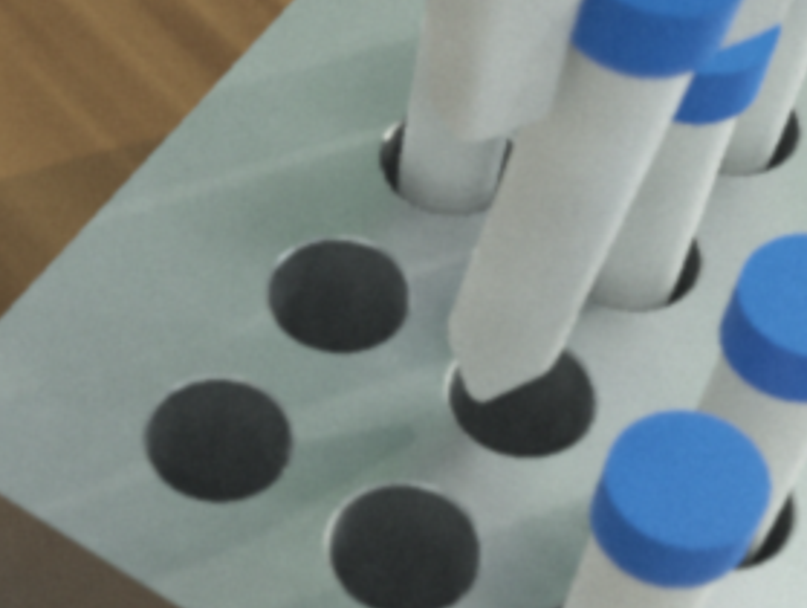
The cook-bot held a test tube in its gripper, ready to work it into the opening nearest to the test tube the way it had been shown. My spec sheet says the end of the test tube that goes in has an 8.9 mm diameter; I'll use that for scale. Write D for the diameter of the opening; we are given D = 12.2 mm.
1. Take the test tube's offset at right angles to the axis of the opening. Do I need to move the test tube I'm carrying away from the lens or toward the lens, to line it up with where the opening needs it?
I need to move it away from the lens.

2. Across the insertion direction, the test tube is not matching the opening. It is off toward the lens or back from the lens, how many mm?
Toward the lens, 2.6 mm.

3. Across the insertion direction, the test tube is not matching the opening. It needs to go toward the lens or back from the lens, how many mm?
Back from the lens, 2.6 mm.

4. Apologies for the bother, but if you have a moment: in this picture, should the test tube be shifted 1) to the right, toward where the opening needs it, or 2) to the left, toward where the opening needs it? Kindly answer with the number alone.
1

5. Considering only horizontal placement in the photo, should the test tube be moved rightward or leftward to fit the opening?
It should be moved rightward.

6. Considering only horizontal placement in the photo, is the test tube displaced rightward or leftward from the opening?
It's displaced leftward.

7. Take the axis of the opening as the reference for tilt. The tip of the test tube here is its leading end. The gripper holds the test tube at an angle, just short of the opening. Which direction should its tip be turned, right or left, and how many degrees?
Right, 5 degrees
